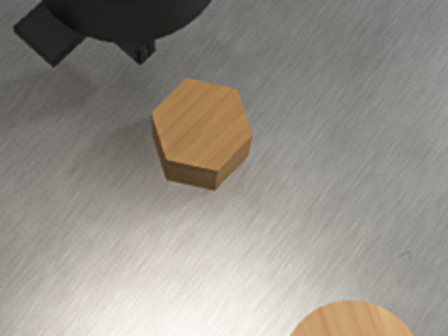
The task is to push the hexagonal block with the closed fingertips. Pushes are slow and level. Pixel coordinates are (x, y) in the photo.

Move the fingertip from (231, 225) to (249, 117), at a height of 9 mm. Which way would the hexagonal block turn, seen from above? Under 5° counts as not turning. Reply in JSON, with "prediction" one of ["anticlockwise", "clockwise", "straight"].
{"prediction": "anticlockwise"}
